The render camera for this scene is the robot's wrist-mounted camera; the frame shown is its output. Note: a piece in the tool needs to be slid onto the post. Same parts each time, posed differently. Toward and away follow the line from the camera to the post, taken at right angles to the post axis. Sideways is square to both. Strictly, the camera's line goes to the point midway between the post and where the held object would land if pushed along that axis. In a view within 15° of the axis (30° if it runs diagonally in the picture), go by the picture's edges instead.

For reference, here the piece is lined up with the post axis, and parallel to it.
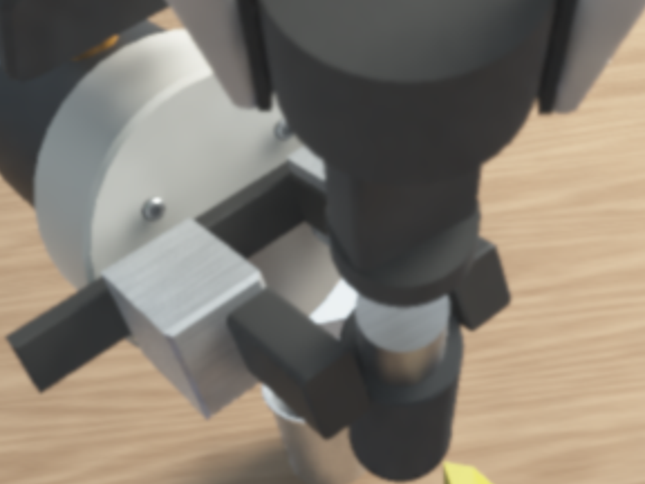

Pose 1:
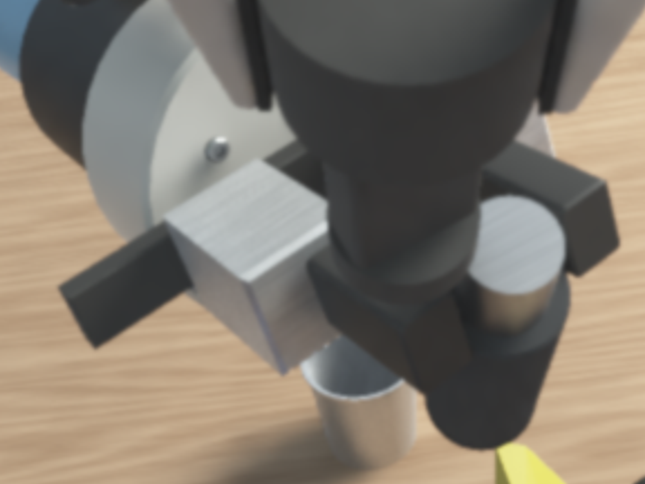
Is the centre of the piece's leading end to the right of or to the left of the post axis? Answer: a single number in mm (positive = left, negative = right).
16.4
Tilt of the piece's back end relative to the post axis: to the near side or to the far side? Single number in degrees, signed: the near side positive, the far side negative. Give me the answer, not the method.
0
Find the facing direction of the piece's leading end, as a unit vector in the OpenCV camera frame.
[-0.01, 0.48, 0.88]

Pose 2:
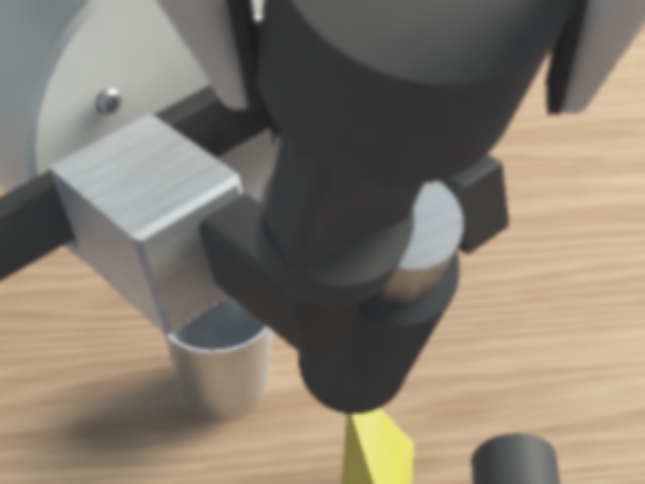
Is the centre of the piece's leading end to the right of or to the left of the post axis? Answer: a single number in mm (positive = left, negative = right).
10.9
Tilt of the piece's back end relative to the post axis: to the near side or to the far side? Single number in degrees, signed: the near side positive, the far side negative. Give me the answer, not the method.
-3
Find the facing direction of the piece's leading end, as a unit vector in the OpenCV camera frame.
[-0.19, 0.48, 0.86]

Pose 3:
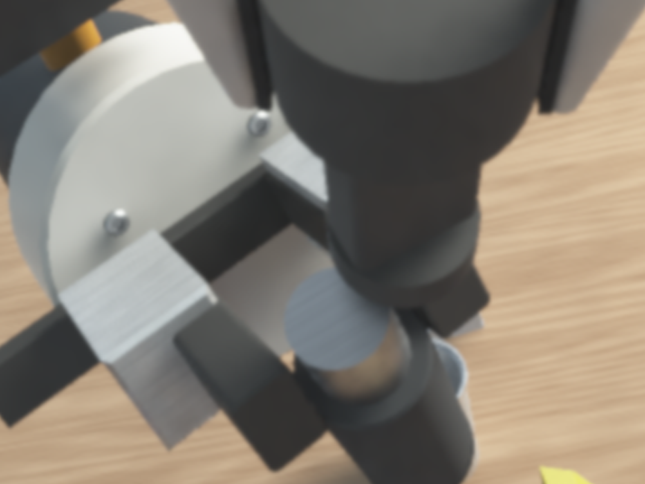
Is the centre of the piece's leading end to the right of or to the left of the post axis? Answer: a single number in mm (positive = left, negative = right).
-14.1
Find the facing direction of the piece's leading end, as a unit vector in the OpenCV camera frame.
[-0.01, 0.49, 0.87]

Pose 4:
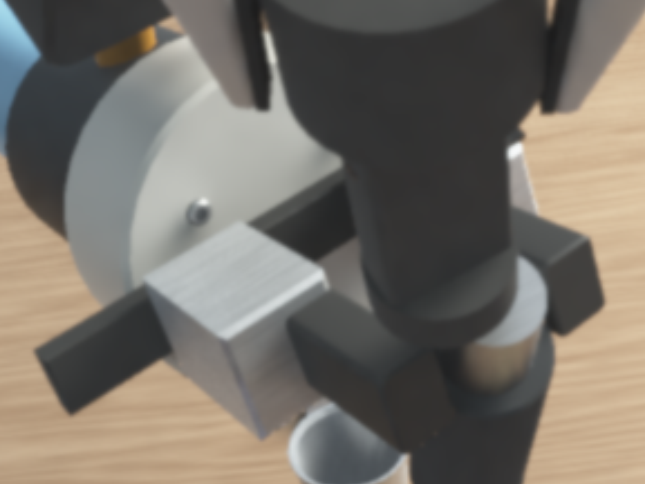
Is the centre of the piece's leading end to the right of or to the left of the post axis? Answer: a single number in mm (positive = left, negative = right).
7.7
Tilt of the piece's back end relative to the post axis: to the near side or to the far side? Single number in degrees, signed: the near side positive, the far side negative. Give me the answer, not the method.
-4
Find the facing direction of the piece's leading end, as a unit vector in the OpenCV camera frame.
[0.09, 0.62, 0.78]

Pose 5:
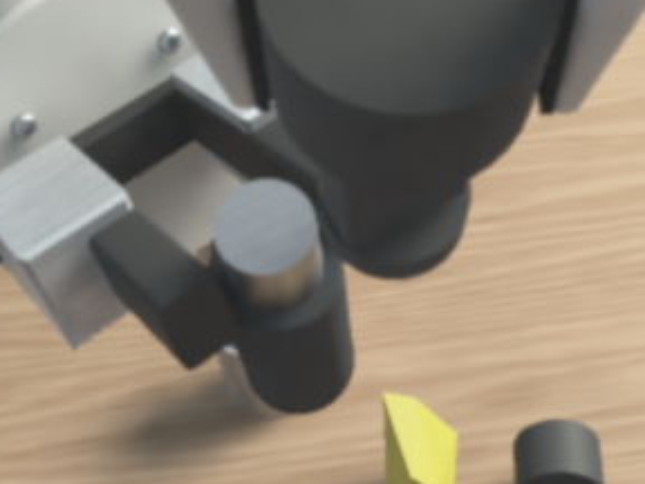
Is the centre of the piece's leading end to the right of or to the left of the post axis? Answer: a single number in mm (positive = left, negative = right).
-19.9
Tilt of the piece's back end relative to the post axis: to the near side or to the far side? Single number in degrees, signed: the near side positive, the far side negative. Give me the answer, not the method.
3
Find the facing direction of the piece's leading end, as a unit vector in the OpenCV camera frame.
[-0.03, 0.39, 0.92]

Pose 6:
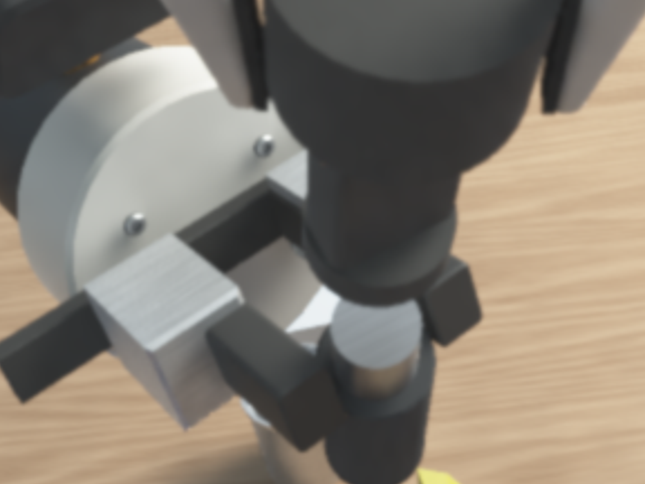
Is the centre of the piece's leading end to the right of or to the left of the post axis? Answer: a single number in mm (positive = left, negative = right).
0.0
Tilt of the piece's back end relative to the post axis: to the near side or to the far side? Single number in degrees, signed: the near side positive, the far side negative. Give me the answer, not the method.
0
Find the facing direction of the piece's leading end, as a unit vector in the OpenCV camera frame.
[-0.07, 0.49, 0.87]
